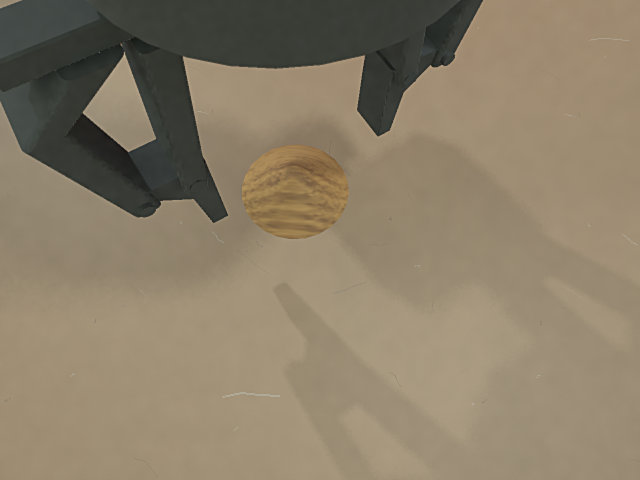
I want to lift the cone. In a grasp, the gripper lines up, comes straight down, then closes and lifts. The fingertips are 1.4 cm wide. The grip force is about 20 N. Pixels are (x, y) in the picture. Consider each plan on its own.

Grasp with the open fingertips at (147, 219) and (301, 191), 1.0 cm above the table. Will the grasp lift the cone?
No

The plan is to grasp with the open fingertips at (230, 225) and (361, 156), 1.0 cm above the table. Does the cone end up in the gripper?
No
